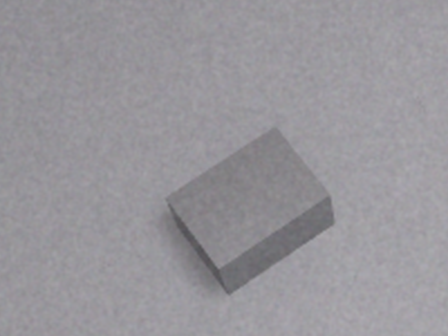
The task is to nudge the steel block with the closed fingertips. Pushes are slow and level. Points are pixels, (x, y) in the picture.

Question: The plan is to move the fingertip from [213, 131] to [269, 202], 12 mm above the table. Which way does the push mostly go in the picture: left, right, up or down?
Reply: down

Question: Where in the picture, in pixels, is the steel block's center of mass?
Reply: [252, 210]

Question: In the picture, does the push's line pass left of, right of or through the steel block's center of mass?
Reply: Right of it

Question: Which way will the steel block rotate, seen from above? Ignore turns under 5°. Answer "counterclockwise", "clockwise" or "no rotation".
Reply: clockwise
